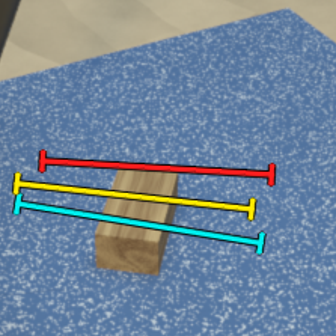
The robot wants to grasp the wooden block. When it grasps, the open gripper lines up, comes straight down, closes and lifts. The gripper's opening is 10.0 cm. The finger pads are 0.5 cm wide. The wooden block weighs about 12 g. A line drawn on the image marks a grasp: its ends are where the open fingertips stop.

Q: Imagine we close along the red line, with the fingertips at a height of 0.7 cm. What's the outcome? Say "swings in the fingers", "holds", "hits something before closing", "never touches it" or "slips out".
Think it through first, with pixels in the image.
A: Open fingertips: [42, 161] and [271, 174]
Way in: clear.
Between the pads: nothing. They close 0.9 cm to the side of it.
Answer: never touches it
